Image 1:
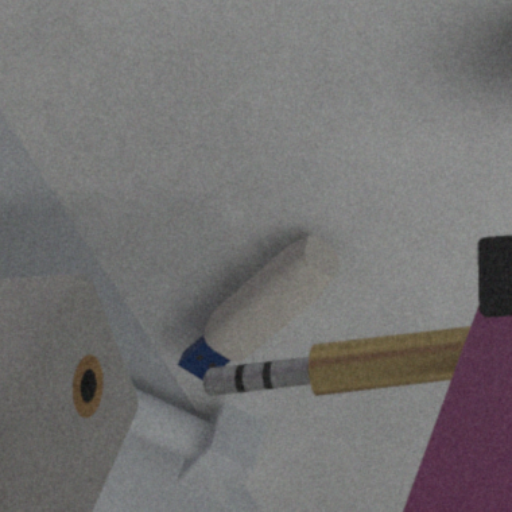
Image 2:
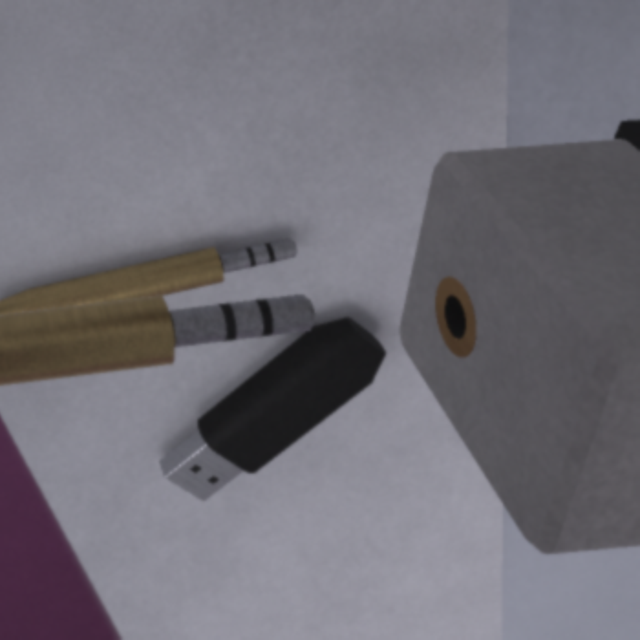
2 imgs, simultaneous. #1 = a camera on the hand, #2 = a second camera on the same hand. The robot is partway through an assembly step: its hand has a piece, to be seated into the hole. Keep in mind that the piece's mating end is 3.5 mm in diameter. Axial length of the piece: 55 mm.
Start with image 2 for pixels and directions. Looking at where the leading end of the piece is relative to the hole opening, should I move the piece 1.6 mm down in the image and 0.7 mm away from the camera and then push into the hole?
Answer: Not yet. Swing the piece's rear end 2 deg up in the image, pivoting on its leading end. Then make that move, and guide it straight in.
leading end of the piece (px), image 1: (207, 382)
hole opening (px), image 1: (88, 386)
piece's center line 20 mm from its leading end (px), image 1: (362, 364)
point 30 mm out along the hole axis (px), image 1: (327, 366)
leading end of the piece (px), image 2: (310, 311)
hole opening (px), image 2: (455, 316)
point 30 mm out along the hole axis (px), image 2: (148, 342)
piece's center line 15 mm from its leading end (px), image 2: (155, 330)
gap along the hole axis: 14.2 mm
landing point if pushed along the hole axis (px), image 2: (455, 299)
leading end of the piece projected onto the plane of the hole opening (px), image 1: (93, 391)
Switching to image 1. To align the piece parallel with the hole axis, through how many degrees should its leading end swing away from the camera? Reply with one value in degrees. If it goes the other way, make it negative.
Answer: -2
